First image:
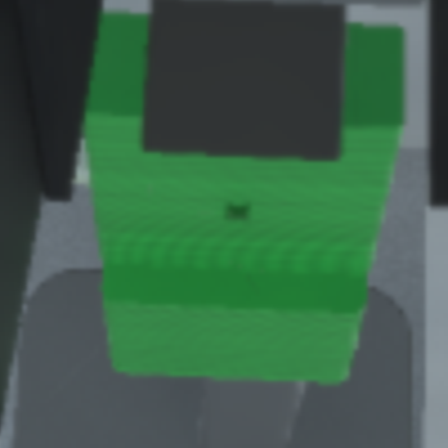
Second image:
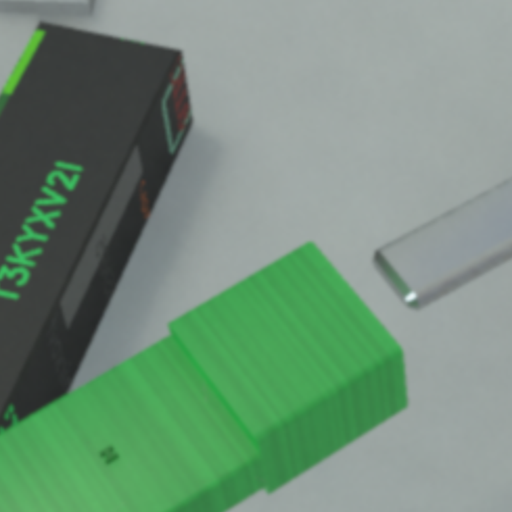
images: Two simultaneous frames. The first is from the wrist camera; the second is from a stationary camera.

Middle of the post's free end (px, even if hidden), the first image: (269,315)
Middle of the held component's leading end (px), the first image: (233,303)
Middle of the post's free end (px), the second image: (390,283)
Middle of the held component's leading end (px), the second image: (360,323)
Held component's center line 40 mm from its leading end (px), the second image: (72,497)
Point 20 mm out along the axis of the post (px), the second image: (252,358)
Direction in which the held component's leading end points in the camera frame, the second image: [0.81, -0.48, 0.34]
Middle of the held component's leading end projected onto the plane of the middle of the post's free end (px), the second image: (405,298)
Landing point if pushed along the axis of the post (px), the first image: (230,322)

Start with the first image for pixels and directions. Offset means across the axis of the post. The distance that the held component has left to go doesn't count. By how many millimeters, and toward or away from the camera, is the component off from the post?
1.4 mm toward the camera.

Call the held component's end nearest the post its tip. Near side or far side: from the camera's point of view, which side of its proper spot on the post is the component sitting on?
Near side

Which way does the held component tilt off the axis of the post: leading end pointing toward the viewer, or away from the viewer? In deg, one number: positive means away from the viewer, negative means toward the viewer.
-2

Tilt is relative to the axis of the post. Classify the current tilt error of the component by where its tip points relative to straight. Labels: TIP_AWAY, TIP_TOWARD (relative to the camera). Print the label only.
TIP_TOWARD

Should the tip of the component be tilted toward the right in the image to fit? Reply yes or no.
no

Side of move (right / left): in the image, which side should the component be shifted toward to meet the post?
Right

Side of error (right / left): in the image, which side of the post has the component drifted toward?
Left
